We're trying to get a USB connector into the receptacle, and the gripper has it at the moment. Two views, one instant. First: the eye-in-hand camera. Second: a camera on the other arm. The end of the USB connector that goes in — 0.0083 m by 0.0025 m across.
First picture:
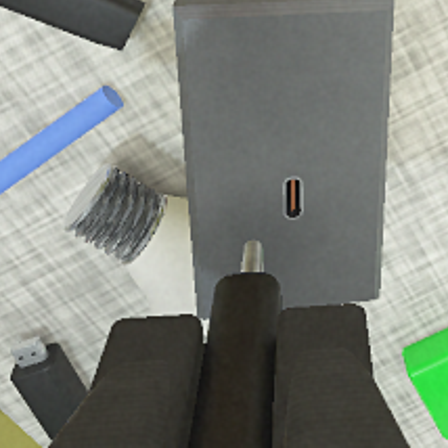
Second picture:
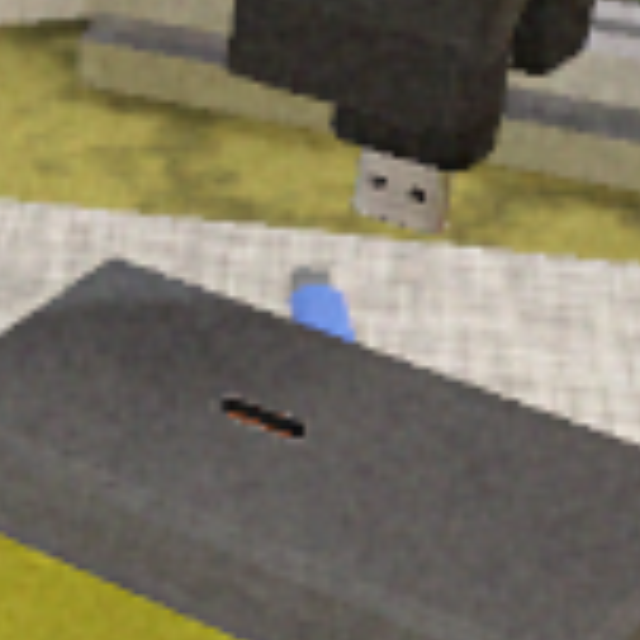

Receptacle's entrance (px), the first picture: (293, 198)
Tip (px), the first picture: (254, 262)
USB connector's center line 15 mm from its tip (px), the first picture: (243, 376)
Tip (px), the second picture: (397, 220)
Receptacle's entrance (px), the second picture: (262, 418)
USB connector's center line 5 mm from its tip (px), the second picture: (406, 165)
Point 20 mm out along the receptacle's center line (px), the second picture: (285, 216)
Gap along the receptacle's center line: 19.3 mm
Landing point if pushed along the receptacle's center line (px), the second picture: (370, 414)
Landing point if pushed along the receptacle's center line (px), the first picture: (254, 168)
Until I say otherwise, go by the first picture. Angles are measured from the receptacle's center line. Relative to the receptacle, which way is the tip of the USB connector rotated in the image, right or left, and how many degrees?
Right, 4.5 degrees
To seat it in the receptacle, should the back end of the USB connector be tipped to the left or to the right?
right
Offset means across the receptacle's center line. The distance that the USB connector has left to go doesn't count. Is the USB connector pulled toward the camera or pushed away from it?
pulled
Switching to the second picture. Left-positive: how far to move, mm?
9.2 mm
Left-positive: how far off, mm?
-9.2 mm
